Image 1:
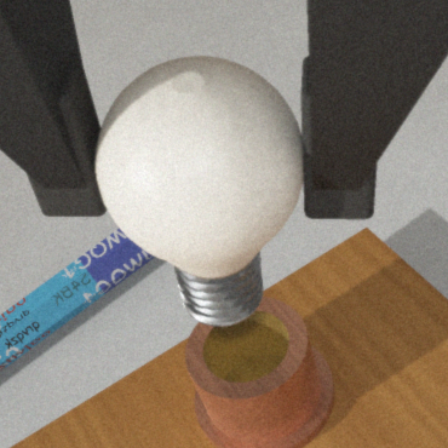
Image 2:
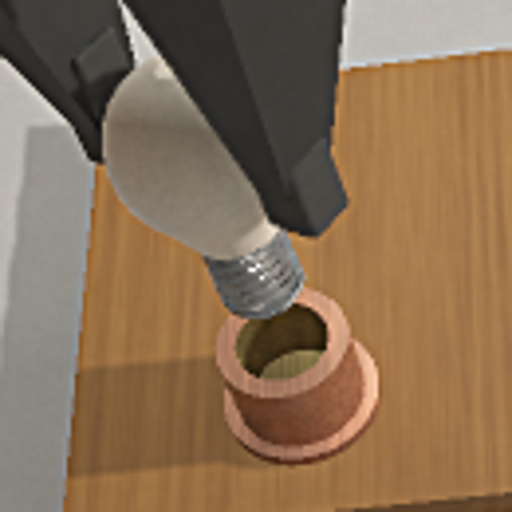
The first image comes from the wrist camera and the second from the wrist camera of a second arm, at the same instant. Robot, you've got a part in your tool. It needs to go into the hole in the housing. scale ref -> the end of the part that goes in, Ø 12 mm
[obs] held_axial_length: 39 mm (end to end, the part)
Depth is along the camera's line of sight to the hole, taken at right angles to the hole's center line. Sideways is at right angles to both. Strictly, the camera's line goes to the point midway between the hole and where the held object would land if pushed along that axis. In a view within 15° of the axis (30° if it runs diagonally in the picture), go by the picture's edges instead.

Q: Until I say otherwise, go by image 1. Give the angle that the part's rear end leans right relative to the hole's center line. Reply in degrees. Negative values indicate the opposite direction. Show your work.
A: Leading end at [222, 294]
30 mm back along its center line: [197, 142]
If it were straight, that would be at [162, 133]
The difference has a component of 30.0 px right
At about 8.64 px/mm, that's 30.0 / 8.64 = 3.5 mm
Its rear end leans asin(3.5 / 30) = 7° that way, so its leading end points left
So: 7
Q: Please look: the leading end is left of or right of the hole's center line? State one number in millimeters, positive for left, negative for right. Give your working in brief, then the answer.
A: Leading end at [222, 294], hole at [245, 345]
Gap along the axis ≈ 12.5 mm
Pushed straight in, it lands at [242, 345]
Its miss has a component of 3.1 px left
Scale that way ≈ 6.52 px/mm
Offset = 3.1 / 6.52 = 0.5 mm
So: 0.5
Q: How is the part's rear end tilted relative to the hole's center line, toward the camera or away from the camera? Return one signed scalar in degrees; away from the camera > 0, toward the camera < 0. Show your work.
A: Leading end at [222, 294]
30 mm back along its center line: [197, 142]
If it were straight, that would be at [162, 133]
The difference has a component of 18.0 px toward the camera
At about 5.27 px/mm, that's 18.0 / 5.27 = 3.4 mm
Its rear end leans asin(3.4 / 30) = 7° that way, so its leading end points away from the camera
So: -7
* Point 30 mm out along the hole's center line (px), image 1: [194, 208]
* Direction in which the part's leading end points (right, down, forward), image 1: [0.08, 0.61, 0.79]
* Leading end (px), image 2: [264, 290]
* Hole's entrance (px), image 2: [281, 341]
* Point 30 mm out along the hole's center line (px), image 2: [230, 207]
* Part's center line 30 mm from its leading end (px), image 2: [191, 124]
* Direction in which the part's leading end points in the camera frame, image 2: [0.21, 0.64, 0.74]
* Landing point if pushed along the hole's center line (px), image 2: [284, 343]
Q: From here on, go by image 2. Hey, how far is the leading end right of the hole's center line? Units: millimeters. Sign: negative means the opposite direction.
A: 0.3
